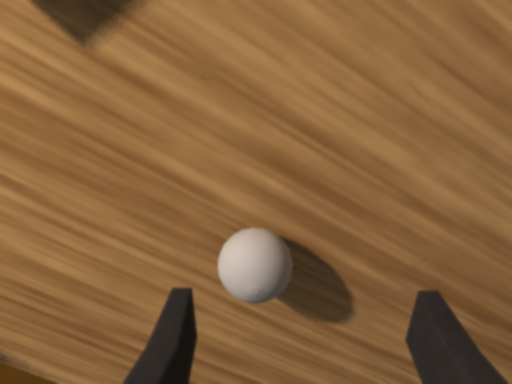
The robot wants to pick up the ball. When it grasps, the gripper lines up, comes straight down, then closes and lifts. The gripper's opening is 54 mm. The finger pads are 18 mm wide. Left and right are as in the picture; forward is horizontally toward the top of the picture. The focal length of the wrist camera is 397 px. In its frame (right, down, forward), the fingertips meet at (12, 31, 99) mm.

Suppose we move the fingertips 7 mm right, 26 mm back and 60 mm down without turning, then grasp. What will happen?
A finger hits the ball on the way in.

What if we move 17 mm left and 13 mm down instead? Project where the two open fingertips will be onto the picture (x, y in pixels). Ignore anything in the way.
(143, 277) and (336, 279)
